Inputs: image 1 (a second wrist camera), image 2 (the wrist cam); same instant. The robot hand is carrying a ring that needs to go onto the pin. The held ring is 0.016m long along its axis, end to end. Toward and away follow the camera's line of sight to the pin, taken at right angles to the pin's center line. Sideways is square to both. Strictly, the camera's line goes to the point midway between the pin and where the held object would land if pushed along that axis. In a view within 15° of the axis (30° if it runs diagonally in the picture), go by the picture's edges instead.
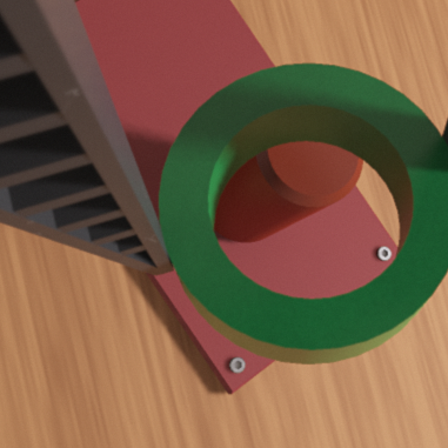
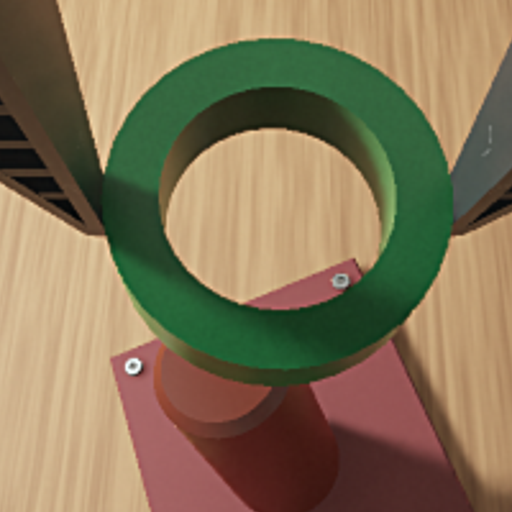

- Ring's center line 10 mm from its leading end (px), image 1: [309, 209]
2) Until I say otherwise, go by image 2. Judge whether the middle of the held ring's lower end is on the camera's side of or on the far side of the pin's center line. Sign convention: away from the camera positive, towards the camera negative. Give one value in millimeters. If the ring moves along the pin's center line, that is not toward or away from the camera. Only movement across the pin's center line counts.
9.9
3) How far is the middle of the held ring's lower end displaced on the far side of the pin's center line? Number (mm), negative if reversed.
9.9
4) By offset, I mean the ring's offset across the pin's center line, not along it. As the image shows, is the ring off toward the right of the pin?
Yes
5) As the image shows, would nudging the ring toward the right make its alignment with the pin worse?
Yes
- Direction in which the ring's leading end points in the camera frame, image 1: [0.00, 0.33, 0.94]
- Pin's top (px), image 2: [219, 363]
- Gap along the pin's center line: 14.7 mm
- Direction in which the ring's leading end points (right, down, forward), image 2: [0.00, 0.33, 0.94]
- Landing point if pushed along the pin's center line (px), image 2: [289, 268]
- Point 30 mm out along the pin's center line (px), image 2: [166, 283]
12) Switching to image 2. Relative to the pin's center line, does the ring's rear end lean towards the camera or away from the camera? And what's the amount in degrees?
17° towards
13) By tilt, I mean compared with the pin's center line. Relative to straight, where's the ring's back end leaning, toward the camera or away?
It's leaning toward the camera.
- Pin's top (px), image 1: [313, 148]
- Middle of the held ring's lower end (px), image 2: [272, 227]
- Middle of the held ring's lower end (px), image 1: [306, 226]
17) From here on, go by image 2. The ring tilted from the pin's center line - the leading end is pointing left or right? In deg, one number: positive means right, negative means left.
-7
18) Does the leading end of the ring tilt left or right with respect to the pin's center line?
Left
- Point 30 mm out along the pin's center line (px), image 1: [371, 106]
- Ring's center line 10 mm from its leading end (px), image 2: [275, 207]
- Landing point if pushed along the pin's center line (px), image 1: [282, 237]
